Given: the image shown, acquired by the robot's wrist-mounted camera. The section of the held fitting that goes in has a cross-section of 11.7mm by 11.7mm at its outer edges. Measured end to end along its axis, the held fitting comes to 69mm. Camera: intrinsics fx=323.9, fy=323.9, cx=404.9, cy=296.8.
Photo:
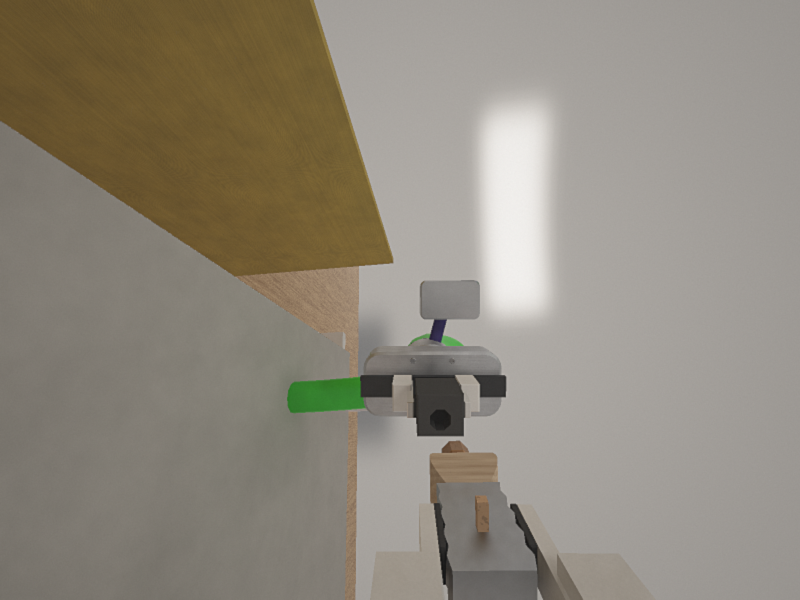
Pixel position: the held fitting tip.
x=454, y=452

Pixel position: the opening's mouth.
x=440, y=419

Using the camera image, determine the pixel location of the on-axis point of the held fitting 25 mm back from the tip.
x=463, y=485

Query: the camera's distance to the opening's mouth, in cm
22.5 cm

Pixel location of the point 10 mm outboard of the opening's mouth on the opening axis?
x=441, y=426

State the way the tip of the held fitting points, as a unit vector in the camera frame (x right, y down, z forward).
[0.01, -0.02, 1.00]

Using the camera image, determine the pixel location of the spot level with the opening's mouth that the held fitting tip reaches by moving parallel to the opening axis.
x=440, y=404

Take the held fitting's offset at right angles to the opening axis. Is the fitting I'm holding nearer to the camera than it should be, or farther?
It's nearer than it should be.

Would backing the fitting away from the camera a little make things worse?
No

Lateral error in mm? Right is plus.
2.9 mm
